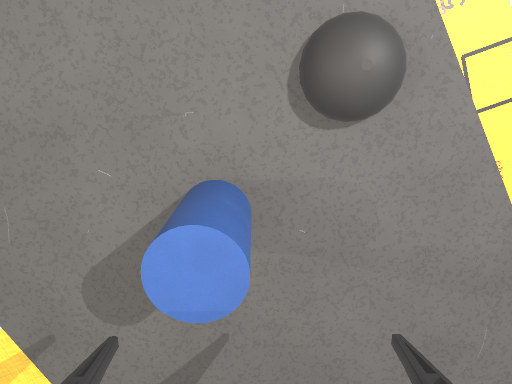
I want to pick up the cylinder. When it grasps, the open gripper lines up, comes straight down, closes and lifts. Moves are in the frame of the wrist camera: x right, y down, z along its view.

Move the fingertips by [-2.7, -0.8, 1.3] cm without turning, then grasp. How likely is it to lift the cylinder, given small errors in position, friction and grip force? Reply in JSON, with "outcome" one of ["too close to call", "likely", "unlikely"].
{"outcome": "unlikely"}
